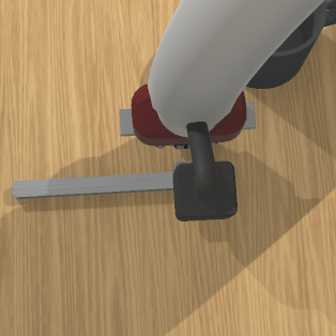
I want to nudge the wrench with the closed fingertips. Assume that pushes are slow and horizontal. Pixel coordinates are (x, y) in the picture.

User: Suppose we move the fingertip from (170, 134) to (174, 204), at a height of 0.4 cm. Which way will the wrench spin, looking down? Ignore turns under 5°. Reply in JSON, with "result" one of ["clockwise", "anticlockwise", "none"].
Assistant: {"result": "clockwise"}
